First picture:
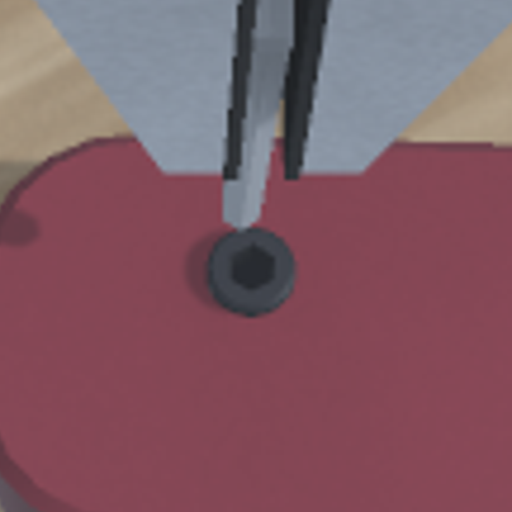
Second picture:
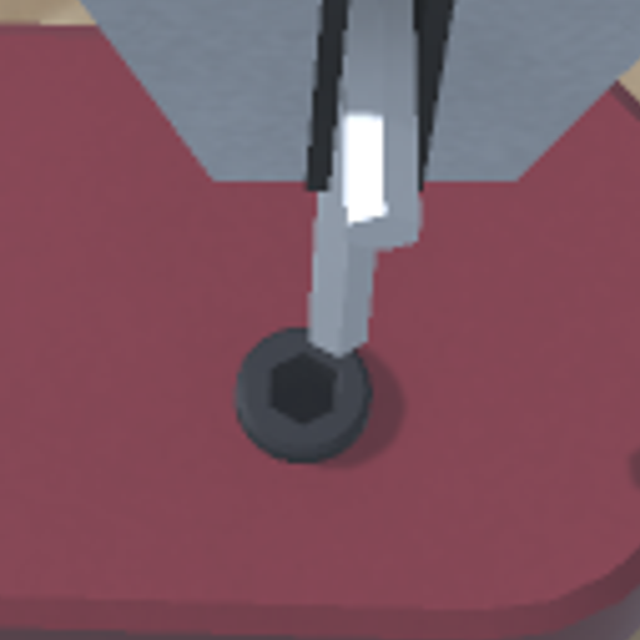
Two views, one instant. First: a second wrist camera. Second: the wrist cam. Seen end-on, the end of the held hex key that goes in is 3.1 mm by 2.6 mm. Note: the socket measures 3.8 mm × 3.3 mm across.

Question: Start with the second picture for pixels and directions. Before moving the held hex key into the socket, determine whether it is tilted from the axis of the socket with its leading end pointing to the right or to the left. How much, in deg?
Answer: right, 1°
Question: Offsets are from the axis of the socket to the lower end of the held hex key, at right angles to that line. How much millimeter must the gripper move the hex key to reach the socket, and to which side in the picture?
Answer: 1 mm to the left
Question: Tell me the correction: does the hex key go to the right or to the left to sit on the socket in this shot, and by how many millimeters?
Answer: To the left, 1 millimeter
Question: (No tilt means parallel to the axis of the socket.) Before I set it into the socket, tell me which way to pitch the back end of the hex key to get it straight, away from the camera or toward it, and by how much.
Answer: Toward the camera by 4°
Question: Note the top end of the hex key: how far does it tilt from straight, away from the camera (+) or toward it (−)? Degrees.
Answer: 4°
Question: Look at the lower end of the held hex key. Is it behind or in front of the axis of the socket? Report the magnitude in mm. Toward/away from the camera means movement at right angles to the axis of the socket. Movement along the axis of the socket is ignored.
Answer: 0 mm
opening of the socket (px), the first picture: (251, 267)
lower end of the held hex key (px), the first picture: (240, 210)
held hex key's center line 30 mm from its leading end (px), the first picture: (261, 69)
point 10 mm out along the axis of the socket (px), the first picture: (257, 220)
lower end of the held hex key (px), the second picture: (338, 328)
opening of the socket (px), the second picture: (304, 388)
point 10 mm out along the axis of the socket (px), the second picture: (310, 320)
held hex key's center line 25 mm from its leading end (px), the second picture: (359, 78)
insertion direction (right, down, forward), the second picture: [0.00, 0.34, 0.94]
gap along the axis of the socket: 10 mm
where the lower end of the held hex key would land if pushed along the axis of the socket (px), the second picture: (329, 399)
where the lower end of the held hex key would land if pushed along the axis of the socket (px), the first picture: (234, 260)
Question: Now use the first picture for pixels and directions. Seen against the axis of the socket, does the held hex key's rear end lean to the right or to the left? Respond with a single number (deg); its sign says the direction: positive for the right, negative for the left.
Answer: 1
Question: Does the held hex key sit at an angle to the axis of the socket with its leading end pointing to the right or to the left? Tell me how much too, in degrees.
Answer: left, 1°
